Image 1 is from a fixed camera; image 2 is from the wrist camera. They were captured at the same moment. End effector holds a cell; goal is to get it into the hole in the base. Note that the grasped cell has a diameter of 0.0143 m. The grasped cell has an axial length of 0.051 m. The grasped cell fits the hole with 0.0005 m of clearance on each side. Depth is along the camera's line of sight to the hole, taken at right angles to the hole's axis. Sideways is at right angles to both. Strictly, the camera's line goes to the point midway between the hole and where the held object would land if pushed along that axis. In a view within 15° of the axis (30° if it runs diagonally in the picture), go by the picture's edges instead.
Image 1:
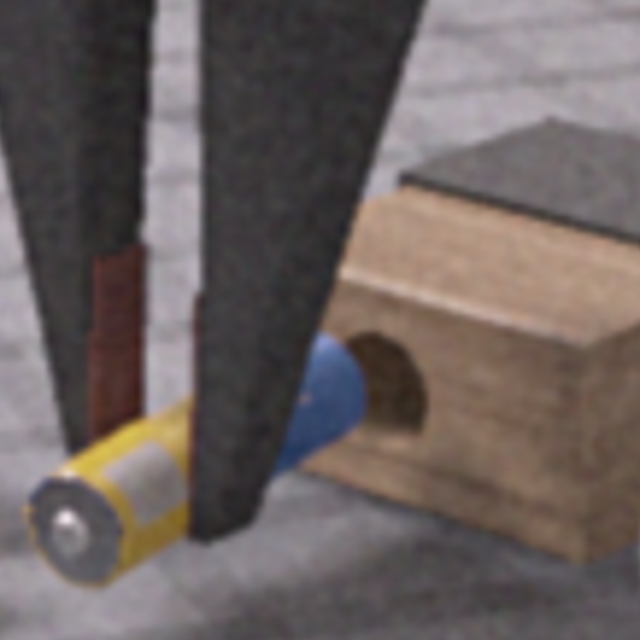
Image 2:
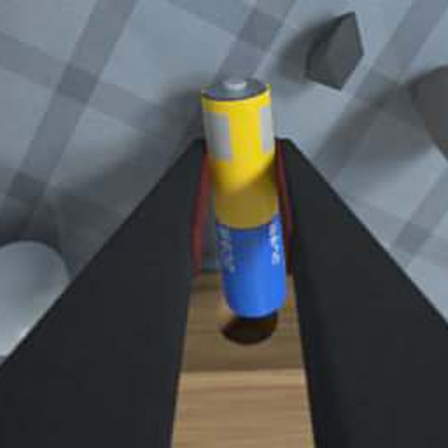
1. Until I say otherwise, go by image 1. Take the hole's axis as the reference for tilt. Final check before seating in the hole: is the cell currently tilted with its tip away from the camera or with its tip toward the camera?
It is tilted with its tip 2° away from the camera.
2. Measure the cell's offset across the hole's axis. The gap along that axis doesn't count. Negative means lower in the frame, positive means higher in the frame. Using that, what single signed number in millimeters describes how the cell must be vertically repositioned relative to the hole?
-4 mm
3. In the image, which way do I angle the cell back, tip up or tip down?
Tip down
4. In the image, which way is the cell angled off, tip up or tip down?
Tip up
